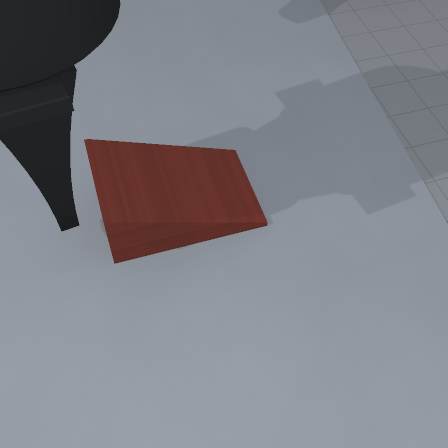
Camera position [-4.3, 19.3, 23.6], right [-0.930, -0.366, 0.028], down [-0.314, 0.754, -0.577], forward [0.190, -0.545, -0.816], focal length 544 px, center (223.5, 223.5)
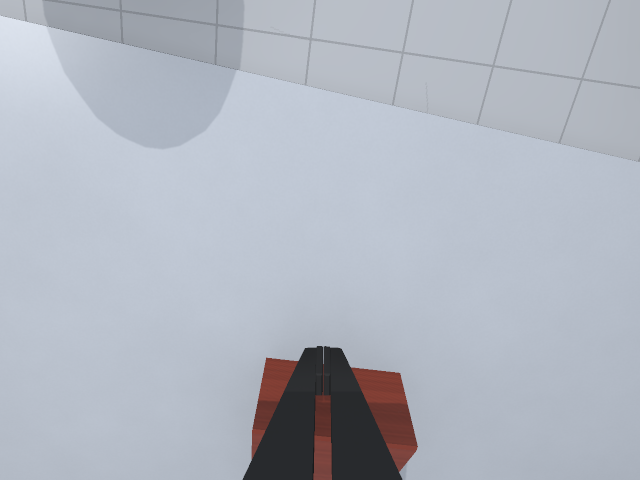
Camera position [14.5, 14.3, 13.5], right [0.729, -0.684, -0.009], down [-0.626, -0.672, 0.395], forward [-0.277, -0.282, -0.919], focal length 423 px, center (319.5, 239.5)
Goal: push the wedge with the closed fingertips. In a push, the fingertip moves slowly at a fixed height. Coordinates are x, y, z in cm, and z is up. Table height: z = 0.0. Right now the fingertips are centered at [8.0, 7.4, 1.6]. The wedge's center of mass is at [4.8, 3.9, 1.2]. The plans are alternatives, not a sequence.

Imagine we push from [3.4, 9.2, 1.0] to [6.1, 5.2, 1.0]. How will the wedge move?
It slides, and turns clockwise by about 30° (seen from above).

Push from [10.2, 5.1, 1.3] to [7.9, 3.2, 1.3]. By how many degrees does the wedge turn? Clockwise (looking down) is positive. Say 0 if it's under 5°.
10

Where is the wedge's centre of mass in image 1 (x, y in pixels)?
[157, 195]

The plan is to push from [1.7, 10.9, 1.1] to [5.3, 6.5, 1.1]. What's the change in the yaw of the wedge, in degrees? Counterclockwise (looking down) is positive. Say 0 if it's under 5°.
-17

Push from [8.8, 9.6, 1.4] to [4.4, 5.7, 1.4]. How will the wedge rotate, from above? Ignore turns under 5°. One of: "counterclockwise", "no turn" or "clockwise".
counterclockwise

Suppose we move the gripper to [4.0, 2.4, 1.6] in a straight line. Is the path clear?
No

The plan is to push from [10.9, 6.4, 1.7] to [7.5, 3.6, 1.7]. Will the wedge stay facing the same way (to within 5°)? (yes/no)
no

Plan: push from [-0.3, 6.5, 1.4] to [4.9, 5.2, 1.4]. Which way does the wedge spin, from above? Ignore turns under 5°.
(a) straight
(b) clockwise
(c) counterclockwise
b
